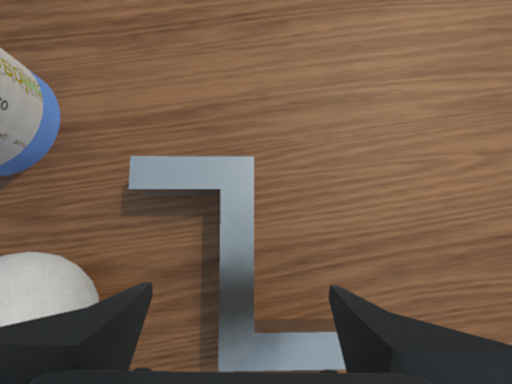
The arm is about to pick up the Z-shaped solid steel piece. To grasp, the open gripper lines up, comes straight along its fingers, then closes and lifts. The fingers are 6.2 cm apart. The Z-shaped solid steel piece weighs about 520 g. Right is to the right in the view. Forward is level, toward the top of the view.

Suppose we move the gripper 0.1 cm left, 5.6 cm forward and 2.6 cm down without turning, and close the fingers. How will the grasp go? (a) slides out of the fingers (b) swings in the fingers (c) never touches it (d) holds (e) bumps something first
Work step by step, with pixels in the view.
Open fingertips: (173, 152) and (308, 156)
Their height above the table: 3.1 cm
Way in: clear.
Between the pads: nothing. They close 0.7 cm short of it.
Answer: c

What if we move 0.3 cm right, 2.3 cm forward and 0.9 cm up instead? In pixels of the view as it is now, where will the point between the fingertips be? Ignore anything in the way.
(251, 222)

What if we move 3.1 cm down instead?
(242, 278)
